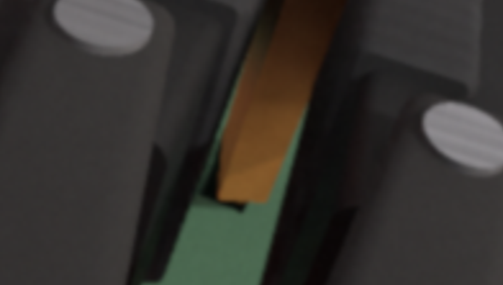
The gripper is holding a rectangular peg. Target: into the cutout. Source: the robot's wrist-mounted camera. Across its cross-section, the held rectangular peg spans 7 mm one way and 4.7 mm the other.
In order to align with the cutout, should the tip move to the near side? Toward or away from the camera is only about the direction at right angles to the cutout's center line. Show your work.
Tip at [244, 168], cutout at [232, 170]
Gap along the axis ≈ 3.6 mm
Pushed straight in, it lands at [238, 184]
Its miss has a component of 12.2 px to the near side
Scale that way ≈ 9.0 px/mm
Offset = 12.2 / 9.0 = 1.4 mm
So: No

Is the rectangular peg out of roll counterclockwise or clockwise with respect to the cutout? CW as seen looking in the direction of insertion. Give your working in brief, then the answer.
Across its tip, its midline runs from [220, 166] to [267, 170]
Matched to the cutout, that would run from [222, 159] to [265, 177]
So it's rolled about 20° counterclockwise
So: Counterclockwise
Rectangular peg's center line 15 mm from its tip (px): [271, 90]
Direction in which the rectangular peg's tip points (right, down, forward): [-0.28, 0.63, 0.73]
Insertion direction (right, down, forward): [-0.28, 0.63, 0.73]
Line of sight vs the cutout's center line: 28 degrees
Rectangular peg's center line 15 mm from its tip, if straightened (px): [271, 90]
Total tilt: 0 degrees
